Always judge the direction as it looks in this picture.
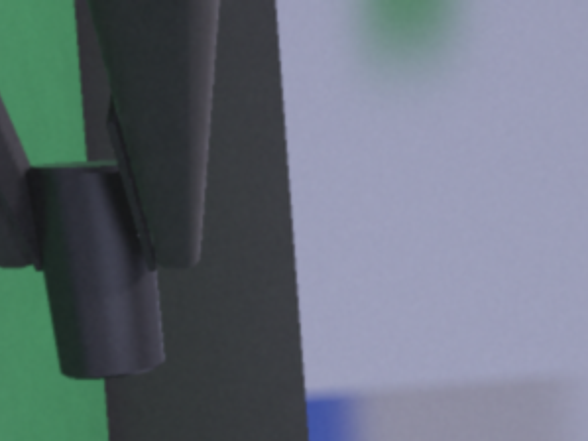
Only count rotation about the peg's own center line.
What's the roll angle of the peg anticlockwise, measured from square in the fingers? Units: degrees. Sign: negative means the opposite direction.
22
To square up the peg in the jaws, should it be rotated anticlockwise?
no
